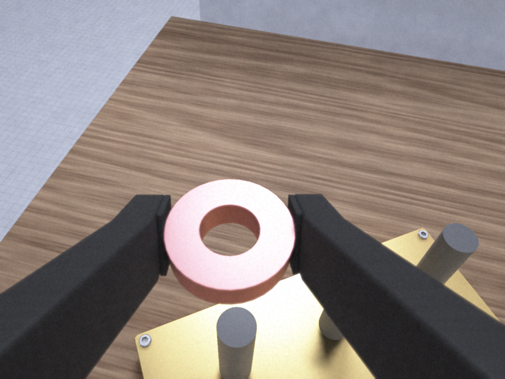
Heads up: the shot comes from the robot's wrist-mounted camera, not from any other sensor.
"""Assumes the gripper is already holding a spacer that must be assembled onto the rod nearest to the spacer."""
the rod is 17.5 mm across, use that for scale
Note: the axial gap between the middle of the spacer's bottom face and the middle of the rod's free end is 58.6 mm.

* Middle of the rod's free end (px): (236, 326)
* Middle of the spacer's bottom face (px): (229, 247)
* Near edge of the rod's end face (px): (236, 347)
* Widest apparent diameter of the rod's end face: 41 px
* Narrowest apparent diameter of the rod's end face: 41 px
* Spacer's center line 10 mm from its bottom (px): (229, 229)
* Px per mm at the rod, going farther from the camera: 2.3
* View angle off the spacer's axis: 30.8°
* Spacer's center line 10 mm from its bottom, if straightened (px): (229, 229)
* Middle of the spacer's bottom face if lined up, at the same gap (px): (238, 257)
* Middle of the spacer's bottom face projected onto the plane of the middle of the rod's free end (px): (230, 317)
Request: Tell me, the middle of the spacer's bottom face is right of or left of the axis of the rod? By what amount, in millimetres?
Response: Left, 3 mm
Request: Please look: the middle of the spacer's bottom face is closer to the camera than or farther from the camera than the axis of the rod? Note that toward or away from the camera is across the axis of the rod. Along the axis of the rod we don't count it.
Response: Farther
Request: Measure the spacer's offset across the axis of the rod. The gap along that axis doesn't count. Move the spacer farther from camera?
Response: No
